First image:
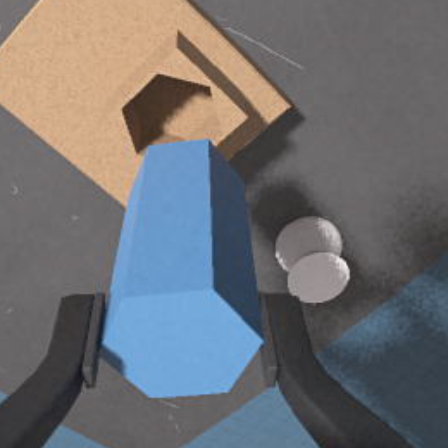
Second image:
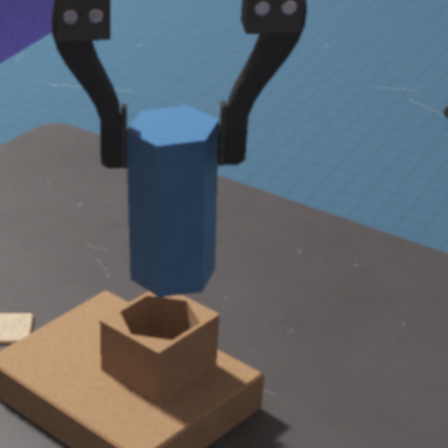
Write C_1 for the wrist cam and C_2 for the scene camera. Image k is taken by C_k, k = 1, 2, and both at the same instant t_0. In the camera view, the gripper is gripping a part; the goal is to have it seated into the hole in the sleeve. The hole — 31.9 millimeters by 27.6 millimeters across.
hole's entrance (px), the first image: (172, 121)
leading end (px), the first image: (185, 187)
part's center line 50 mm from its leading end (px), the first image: (180, 310)
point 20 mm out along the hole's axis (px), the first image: (170, 148)
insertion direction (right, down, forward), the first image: [0.01, -0.57, 0.82]
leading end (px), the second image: (172, 274)
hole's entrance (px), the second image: (159, 317)
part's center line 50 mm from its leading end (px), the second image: (172, 153)
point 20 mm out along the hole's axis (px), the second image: (160, 274)
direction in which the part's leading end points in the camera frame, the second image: [0.11, 0.81, 0.57]
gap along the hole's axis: 25.8 mm
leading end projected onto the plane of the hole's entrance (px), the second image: (171, 330)
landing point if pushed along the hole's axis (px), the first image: (185, 147)
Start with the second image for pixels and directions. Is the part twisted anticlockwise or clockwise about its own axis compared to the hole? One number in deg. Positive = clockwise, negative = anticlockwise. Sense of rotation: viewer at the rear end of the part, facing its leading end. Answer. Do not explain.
-23.4
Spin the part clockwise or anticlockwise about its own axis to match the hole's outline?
clockwise
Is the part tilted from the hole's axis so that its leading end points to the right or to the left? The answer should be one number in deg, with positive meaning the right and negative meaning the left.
+1.3
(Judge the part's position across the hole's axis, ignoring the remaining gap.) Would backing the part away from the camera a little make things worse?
No
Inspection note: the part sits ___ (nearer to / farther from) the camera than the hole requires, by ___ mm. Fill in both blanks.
Nearer to, 8.6 mm
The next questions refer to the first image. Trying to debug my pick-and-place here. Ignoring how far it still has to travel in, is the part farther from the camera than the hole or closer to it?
Farther
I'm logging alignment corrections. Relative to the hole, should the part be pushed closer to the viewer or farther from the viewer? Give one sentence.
It should be pushed closer to the viewer.
